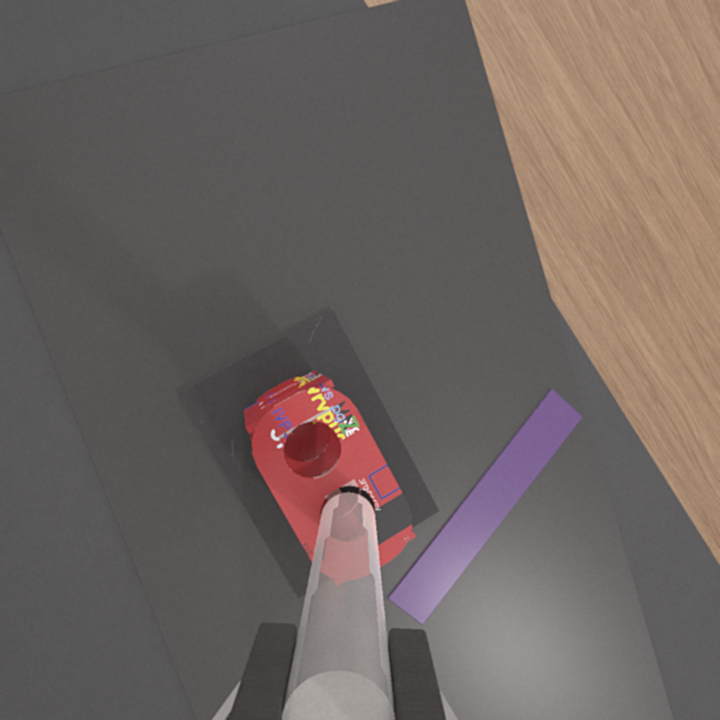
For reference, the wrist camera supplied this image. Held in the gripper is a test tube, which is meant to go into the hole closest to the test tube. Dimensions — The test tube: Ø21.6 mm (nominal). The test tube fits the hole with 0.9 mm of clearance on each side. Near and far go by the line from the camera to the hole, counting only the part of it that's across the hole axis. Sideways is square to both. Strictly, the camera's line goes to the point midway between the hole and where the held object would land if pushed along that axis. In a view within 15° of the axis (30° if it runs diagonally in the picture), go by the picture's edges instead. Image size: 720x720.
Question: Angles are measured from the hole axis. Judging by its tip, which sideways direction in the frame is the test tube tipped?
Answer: Right
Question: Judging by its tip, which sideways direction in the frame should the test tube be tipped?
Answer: Left
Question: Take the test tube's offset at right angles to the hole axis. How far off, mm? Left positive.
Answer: 1.0 mm
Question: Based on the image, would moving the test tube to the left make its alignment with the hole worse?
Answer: Yes
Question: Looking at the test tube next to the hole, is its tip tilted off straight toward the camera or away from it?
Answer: Its tip is tilted off away from the camera.
